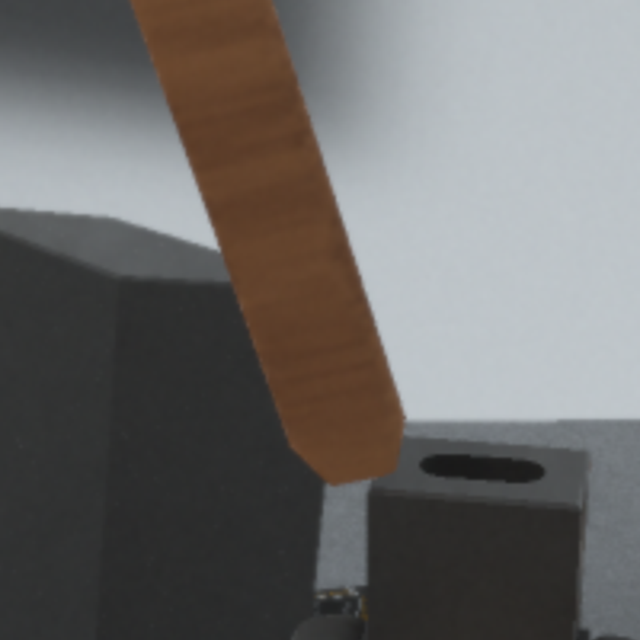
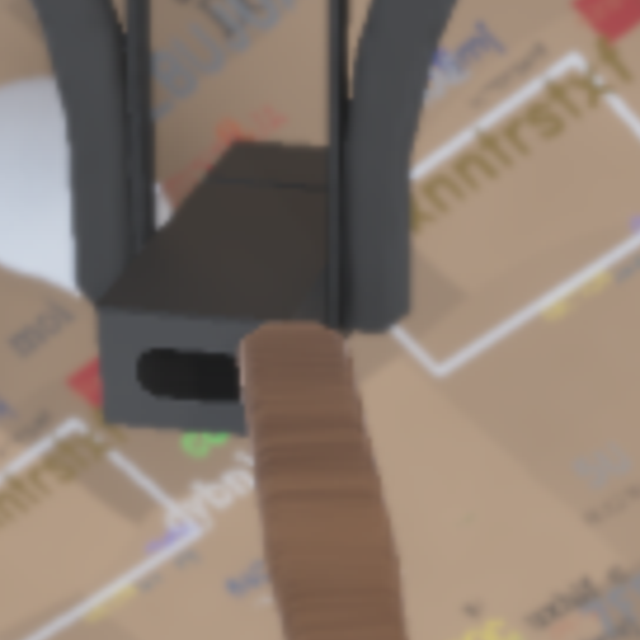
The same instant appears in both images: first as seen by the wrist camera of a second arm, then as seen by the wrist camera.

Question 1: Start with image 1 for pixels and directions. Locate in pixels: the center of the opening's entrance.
(483, 468)
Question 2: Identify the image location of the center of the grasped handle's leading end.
(363, 475)
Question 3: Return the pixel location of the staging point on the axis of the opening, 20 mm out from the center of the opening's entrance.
(489, 239)
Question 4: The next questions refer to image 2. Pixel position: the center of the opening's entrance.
(194, 375)
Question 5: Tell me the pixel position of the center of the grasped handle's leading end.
(290, 334)
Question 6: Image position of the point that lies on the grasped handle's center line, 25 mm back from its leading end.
(312, 455)
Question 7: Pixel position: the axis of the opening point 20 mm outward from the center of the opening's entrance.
(130, 470)
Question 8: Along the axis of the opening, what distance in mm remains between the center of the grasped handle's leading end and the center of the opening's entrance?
1.0 mm
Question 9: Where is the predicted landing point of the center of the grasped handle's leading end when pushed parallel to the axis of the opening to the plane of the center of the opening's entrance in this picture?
(292, 330)
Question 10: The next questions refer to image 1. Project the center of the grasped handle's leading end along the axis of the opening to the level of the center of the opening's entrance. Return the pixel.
(363, 485)
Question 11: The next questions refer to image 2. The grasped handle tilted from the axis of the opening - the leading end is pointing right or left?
Left
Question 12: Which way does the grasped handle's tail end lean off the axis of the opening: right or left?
Right
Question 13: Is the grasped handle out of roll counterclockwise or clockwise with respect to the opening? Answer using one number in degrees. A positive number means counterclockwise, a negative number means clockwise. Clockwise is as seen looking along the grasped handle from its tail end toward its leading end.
0
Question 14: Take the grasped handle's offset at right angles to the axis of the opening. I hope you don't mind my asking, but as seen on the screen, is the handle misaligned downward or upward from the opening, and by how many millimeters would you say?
Upward, 4.7 mm
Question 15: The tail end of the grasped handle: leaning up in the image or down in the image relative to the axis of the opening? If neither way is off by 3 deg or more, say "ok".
ok
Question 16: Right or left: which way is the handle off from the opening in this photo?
It's off to the right.
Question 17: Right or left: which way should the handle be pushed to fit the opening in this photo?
It should be pushed to the left.
